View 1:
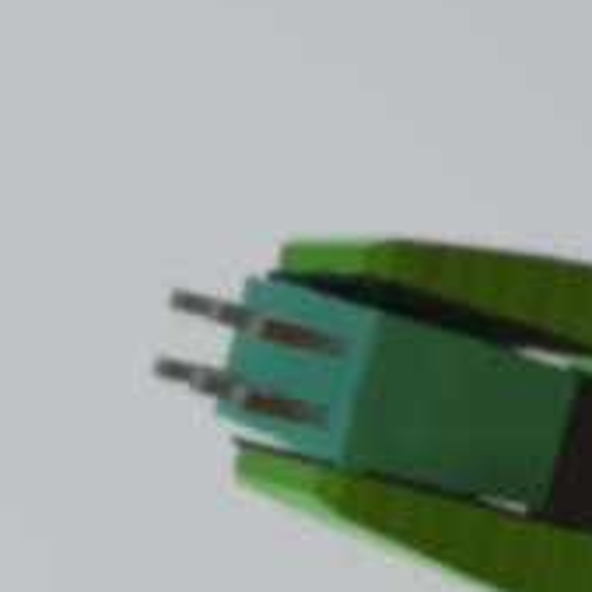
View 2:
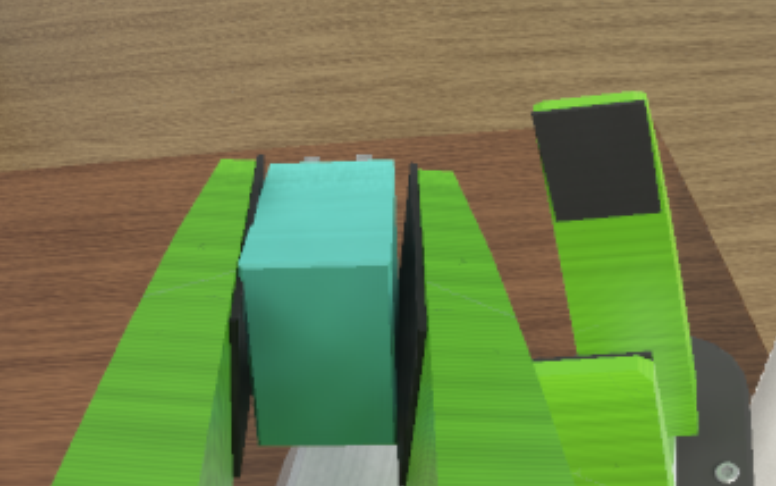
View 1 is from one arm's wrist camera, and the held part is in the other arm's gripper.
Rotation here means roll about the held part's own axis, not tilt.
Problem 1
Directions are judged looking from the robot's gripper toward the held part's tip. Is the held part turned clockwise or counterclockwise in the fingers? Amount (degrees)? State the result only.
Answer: 6 degrees counterclockwise
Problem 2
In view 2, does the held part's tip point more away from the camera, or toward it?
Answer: Away
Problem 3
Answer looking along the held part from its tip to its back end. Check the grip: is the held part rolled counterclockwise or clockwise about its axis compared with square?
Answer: Clockwise
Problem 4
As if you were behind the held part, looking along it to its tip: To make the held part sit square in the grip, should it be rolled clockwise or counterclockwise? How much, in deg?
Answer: 6 degrees clockwise
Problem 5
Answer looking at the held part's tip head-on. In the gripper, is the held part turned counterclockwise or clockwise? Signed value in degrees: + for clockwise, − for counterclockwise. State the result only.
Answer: +6
